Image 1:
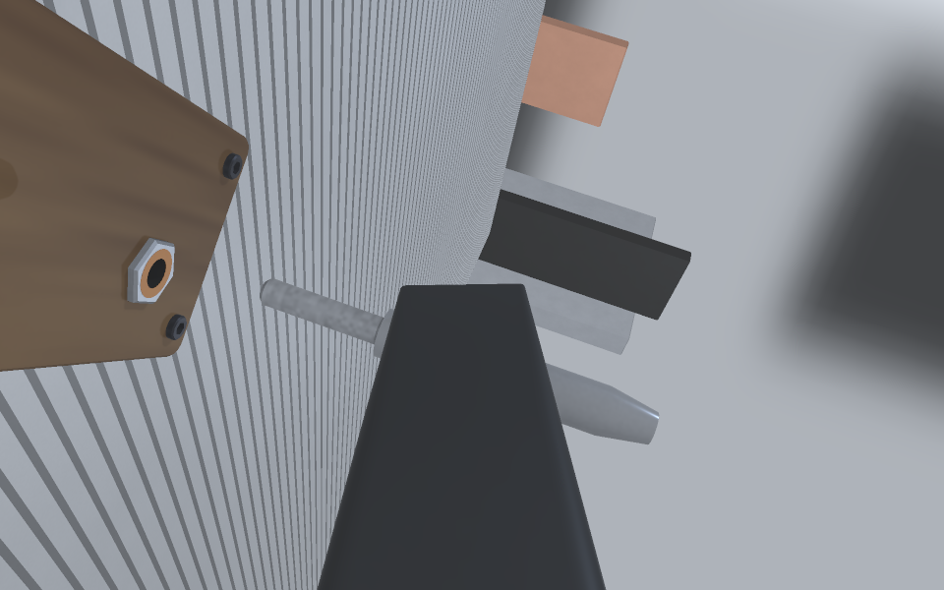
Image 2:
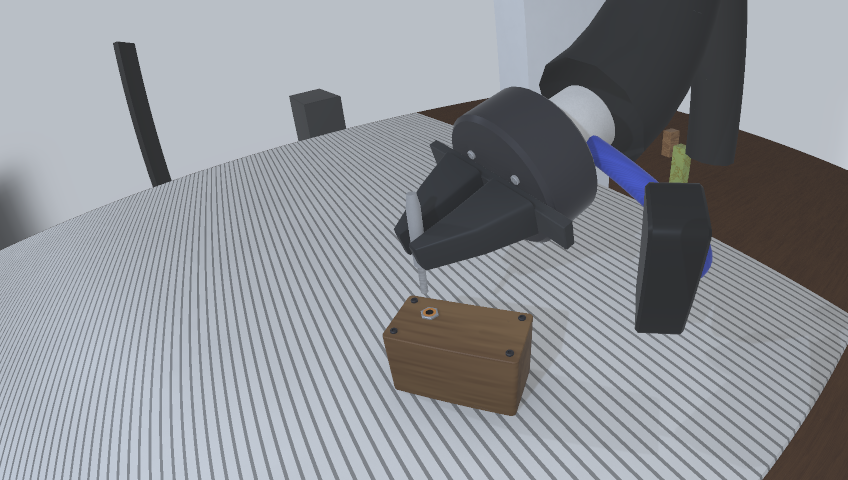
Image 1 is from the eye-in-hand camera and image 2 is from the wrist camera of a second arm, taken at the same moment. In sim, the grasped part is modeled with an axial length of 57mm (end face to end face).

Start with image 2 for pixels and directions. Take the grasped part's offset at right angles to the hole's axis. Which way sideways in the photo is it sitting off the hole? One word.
left
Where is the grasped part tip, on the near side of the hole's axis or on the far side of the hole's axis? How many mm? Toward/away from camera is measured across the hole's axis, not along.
Near side, 3 mm
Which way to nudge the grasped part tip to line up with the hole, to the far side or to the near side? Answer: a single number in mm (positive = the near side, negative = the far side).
-3
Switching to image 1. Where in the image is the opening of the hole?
[156, 273]
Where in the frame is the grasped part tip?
[264, 290]
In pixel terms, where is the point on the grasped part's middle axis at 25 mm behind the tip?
[430, 349]
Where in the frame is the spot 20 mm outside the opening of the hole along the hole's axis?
[284, 319]
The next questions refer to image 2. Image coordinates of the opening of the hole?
[429, 312]
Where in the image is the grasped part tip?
[424, 292]
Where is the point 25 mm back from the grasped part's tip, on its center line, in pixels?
[419, 252]
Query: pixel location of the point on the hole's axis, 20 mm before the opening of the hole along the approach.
[425, 282]
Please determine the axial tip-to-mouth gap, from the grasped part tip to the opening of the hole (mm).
16 mm
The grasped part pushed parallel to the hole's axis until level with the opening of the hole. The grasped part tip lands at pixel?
[427, 315]
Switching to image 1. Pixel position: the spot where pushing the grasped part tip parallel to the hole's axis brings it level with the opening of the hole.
[162, 253]
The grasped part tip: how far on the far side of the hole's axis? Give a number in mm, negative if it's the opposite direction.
-1
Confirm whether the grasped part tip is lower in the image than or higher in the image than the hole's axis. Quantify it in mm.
Higher, 3 mm
